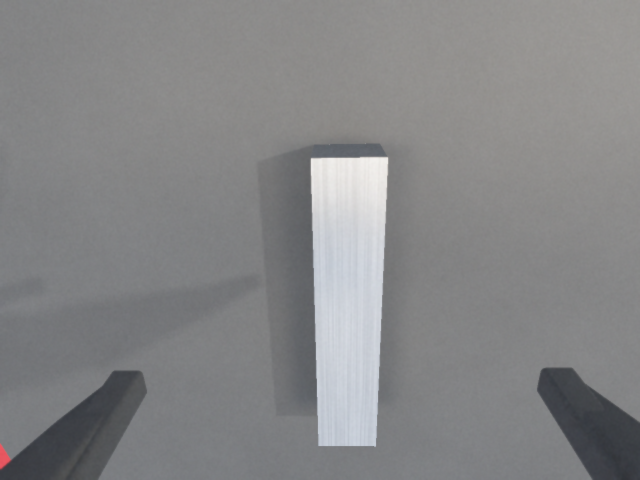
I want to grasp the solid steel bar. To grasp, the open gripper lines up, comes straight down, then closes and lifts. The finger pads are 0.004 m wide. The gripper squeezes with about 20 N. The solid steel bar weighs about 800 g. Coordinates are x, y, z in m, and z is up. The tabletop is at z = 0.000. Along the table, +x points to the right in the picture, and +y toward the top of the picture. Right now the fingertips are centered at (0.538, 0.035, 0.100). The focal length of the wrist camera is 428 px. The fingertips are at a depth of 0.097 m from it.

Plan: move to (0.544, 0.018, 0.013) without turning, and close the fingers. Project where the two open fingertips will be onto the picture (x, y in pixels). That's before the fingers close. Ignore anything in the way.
(247, 277) and (455, 274)

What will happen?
It's held firmly, and lifts cleanly.

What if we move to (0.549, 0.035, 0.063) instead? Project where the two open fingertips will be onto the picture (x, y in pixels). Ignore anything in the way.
(229, 300) and (521, 297)
